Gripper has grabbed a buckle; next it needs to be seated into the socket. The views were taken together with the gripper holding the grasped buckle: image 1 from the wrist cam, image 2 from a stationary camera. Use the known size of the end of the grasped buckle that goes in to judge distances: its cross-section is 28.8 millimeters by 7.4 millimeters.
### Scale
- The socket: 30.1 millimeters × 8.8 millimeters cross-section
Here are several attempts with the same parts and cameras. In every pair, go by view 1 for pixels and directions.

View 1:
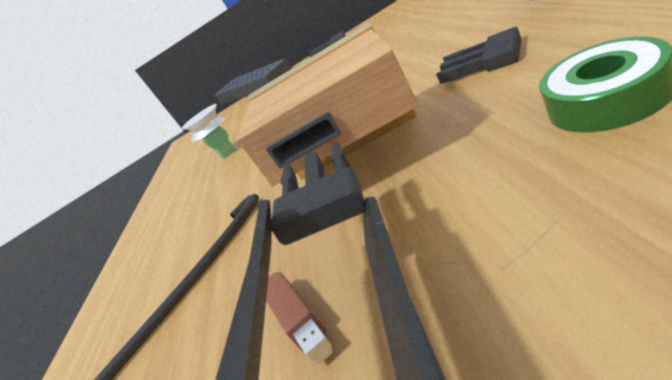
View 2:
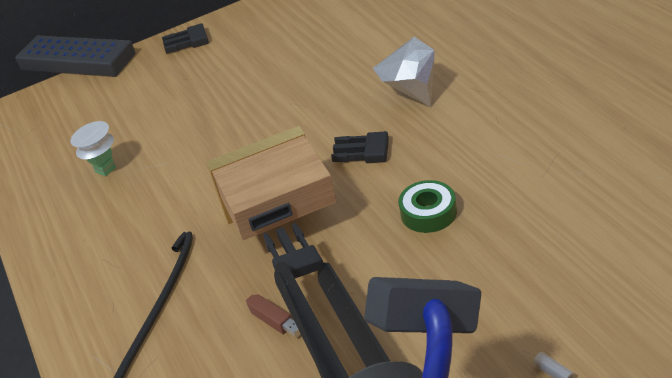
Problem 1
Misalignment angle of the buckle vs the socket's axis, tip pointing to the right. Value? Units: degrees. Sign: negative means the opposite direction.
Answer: 0
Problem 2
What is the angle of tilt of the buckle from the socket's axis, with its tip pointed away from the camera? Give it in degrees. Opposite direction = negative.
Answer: 0
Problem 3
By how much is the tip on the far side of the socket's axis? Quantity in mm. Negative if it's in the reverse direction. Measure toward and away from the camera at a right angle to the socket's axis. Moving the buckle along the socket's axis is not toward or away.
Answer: 4
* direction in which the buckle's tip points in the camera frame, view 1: [-0.07, -0.47, 0.88]

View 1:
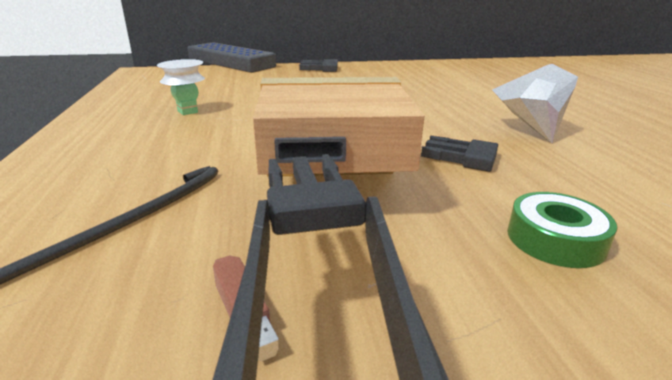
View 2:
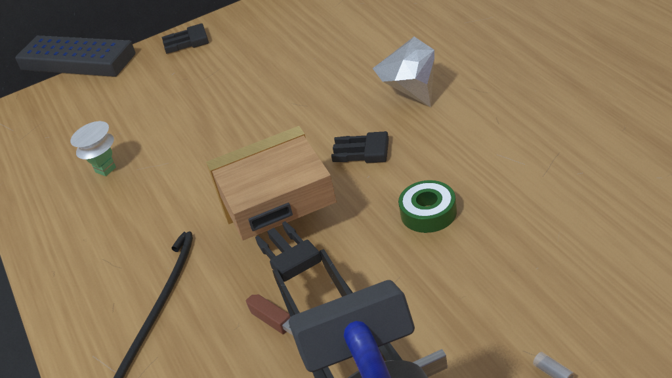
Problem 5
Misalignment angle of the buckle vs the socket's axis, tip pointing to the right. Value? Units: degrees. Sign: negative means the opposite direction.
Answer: -9
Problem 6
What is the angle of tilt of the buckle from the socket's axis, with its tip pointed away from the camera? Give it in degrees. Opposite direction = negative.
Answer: 2
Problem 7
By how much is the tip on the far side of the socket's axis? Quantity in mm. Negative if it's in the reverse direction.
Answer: 0
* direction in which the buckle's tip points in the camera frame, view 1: [-0.22, -0.43, 0.88]
